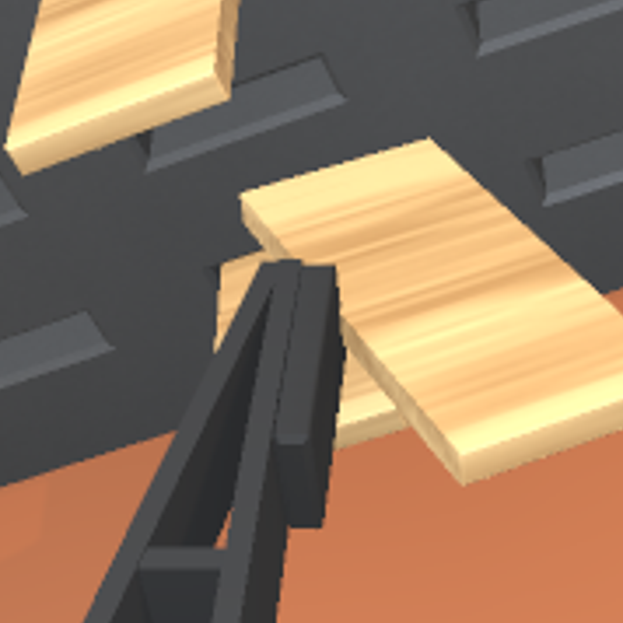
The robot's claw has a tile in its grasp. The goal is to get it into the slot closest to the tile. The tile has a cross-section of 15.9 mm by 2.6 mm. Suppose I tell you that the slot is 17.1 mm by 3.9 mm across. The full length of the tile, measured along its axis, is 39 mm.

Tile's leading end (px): (336, 179)
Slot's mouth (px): (231, 113)
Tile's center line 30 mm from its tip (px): (510, 360)
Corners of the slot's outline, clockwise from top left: (127, 129), (319, 60), (337, 97), (148, 165)
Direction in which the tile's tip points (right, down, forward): [-0.47, -0.48, 0.75]
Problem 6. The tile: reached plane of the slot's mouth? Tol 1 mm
No
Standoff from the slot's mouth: 10 mm
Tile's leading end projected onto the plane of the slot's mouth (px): (337, 108)
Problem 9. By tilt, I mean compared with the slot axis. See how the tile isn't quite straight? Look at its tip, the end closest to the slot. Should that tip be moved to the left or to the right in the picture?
Right
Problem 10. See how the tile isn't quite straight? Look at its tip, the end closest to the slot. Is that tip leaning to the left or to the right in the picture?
Left
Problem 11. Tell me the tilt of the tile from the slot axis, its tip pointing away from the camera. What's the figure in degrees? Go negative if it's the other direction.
12
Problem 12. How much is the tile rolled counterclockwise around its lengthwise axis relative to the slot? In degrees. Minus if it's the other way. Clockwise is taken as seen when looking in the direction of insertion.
-18
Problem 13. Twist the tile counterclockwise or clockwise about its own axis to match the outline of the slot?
Counterclockwise
